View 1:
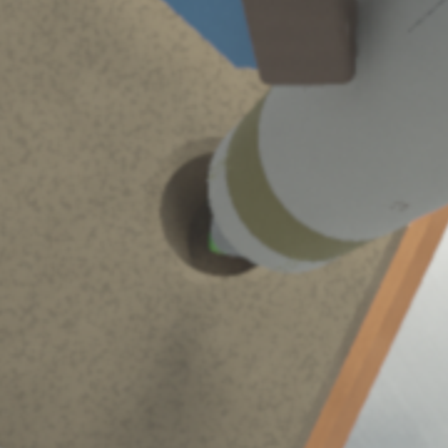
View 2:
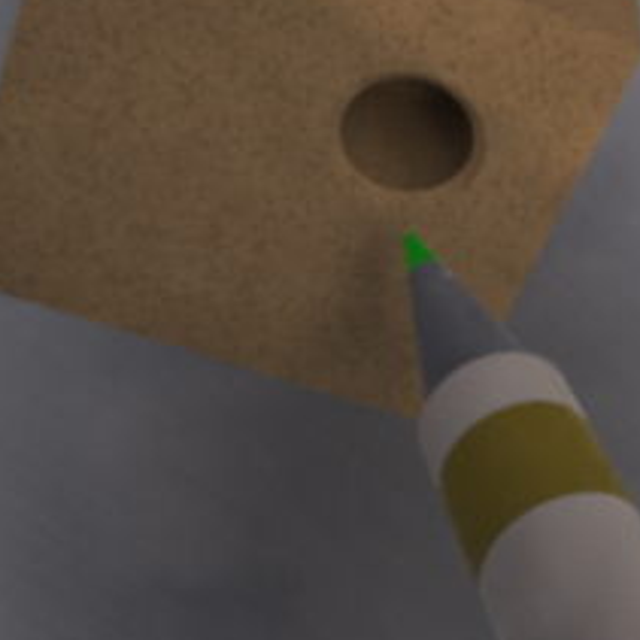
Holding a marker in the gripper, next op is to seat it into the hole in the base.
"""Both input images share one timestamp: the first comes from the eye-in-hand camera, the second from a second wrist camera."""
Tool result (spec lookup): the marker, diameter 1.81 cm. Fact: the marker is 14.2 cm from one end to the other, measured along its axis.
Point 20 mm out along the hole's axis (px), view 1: (202, 187)
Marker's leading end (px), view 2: (409, 238)
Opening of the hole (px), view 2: (406, 142)
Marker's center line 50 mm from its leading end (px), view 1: (306, 178)
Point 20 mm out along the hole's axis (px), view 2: (393, 217)

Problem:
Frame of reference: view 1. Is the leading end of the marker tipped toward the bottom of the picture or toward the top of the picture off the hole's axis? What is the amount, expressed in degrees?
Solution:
0 deg
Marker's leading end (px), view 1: (216, 245)
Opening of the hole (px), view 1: (220, 212)

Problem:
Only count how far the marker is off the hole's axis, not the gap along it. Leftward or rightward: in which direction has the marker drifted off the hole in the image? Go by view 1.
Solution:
Rightward
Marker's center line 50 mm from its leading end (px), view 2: (517, 464)

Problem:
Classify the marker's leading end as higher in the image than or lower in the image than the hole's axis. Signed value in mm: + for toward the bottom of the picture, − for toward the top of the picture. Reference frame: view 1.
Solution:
7.0
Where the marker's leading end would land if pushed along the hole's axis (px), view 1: (227, 259)
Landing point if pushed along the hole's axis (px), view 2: (417, 183)

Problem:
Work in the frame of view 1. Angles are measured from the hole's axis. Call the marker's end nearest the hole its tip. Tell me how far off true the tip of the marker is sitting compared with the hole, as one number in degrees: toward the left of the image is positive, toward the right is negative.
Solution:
18°

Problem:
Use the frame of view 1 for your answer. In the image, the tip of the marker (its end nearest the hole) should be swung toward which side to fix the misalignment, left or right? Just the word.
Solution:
right
